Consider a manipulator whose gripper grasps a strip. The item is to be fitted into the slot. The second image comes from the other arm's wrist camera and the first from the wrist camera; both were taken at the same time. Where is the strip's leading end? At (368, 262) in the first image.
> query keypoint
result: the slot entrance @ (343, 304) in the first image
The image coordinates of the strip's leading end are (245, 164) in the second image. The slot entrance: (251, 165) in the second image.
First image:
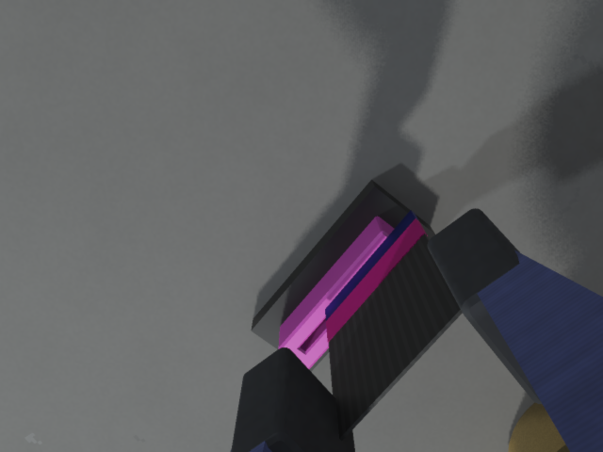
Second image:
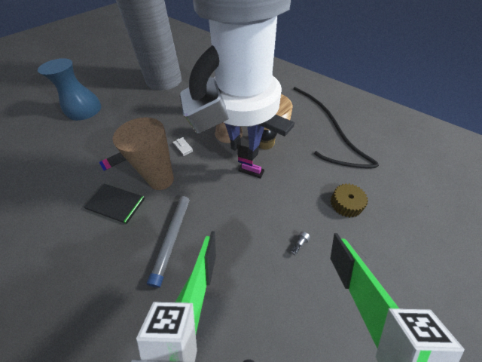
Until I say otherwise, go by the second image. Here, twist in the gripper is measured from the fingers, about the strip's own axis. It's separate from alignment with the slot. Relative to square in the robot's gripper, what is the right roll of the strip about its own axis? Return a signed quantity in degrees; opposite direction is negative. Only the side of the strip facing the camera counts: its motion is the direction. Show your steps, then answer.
Across its tip, its midline runs from (238, 162) to (252, 166)
Square in the fingers, that would run from (239, 160) to (251, 167)
So it's rolled about 13° right
So: 13
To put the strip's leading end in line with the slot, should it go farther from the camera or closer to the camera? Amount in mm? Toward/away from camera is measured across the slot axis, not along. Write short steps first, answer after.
The second image: tip at (245, 164), slot at (251, 165)
The first image: tip at (368, 262), slot at (343, 304)
Let g be the gap along the axis, d the offset away from the second image's camera, and s the offset to the right in the second image
s ≈ -7.7 mm
In the second image it looks 1.5 mm out along the axis: 0.65 g + 0.76 d + 0.02 s = 1.5
In the first image it looks 4.4 mm across the axis (right is positive): 0.91 d - 0.42 s = 4.4
Solving: g = 1.0 mm, d = 1.3 mm
So: Closer, 1.3 mm
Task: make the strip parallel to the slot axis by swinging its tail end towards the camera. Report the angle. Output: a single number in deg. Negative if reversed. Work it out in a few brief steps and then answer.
If it were straight, the strip would be seen about 41° from end-on
It's seen about 41° from end-on
Its tail end leans 41 - 41 = 0°
So: 0
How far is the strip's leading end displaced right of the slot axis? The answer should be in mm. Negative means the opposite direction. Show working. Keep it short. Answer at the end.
Tip at (245, 164), slot at (251, 165)
Gap along the axis ≈ 1.1 mm
Pushed straight in, it lands at (245, 164)
Its miss has a component of 6.2 px left
Scale that way ≈ 0.8 px/mm
Offset = 6.2 / 0.8 = 7.8 mm
So: -7.8
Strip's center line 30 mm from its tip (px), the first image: (398, 372)
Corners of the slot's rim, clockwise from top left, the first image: (384, 252), (390, 257), (305, 352), (299, 348)
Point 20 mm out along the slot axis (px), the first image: (354, 375)
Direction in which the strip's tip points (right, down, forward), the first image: [0.00, -0.32, 0.95]
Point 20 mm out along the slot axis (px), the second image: (251, 154)
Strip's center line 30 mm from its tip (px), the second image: (245, 146)
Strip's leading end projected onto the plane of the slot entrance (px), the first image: (367, 259)
